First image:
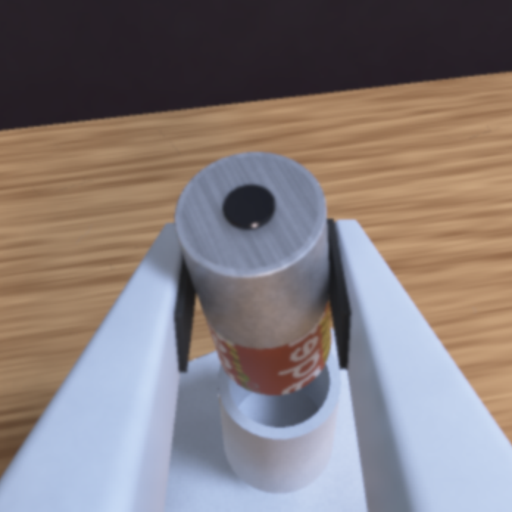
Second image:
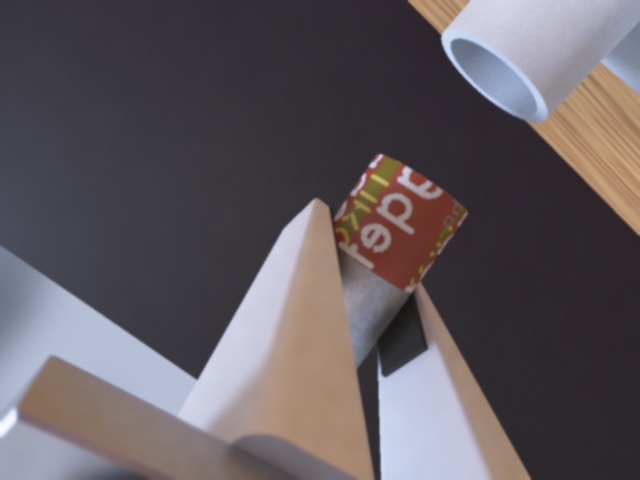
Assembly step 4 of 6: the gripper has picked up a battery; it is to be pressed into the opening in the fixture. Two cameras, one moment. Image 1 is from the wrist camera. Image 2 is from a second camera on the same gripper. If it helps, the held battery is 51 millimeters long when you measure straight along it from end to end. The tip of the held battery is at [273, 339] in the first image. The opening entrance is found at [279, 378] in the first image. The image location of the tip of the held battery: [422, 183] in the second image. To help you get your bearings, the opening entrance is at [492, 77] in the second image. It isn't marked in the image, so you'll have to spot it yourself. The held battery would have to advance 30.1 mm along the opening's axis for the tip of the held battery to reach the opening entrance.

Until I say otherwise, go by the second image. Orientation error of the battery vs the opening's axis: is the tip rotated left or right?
Left
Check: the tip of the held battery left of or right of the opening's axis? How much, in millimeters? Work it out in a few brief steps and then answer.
Tip at [422, 183], opening at [492, 77]
Gap along the axis ≈ 30.1 mm
Pushed straight in, it lands at [512, 84]
Its miss has a component of 19.6 px right
Scale that way ≈ 4.22 px/mm
Offset = 19.6 / 4.22 = 4.6 mm
Answer: Right, 4.6 mm
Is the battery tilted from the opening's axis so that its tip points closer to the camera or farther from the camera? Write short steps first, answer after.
Tip at [422, 183]
30 mm back along its center line: [352, 283]
If it were straight, that would be at [340, 272]
The difference has a component of 1.8 px closer to the camera
At about 0.82 px/mm, that's 1.8 / 0.82 = 2.2 mm
Its back end leans asin(2.2 / 30) = 4° that way, so its tip points farther from the camera
Answer: Farther
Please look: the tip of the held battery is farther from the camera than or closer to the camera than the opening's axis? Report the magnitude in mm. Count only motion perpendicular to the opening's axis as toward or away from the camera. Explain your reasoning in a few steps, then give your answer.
The second image: tip at [422, 183], opening at [492, 77]
The first image: tip at [273, 339], opening at [279, 378]
Let g be the gap along the axis, d the offset away from the second image's camera, and s the offset to the right in the second image
s ≈ 4.7 mm
In the second image it looks 27.2 mm out along the axis: 0.96 g + 0.29 d - 0.01 s = 27.2
In the first image it looks 8.4 mm out along the axis: 0.49 g + 0.77 d - 0.41 s = 8.4
Solving: g = 30.1 mm, d = -5.8 mm
Answer: Closer, 5.8 mm
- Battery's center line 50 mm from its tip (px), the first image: [249, 208]
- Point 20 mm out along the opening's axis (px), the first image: [279, 335]
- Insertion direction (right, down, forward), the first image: [0.00, 0.74, 0.68]
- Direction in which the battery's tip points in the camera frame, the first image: [0.09, 0.64, 0.76]
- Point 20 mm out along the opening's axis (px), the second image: [435, 141]
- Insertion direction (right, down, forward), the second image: [0.65, -0.74, -0.18]
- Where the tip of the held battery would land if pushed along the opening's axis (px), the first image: [273, 404]
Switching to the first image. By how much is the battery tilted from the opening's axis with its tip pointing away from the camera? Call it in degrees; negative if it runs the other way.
7
